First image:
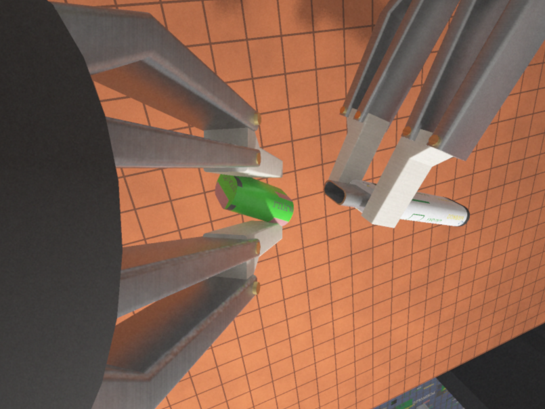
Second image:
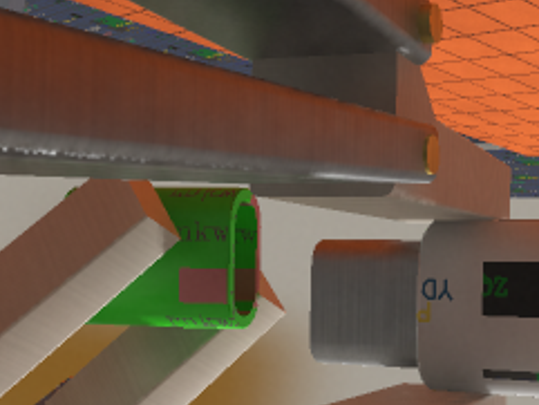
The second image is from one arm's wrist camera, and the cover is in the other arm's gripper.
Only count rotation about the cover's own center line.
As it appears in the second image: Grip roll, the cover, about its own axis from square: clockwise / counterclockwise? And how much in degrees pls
Counterclockwise, 26.6°

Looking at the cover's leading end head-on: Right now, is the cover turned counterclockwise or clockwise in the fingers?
Counterclockwise

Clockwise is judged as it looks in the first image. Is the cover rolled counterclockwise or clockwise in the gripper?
Clockwise
